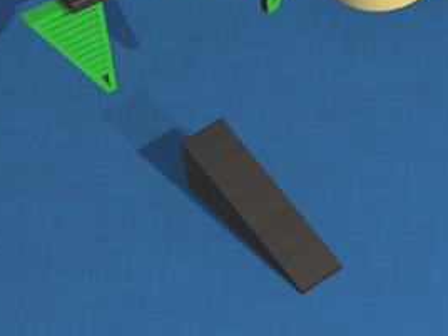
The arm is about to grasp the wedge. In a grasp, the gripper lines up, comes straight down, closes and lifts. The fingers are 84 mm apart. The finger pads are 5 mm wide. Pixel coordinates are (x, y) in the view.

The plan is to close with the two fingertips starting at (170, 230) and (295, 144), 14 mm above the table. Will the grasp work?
Yes
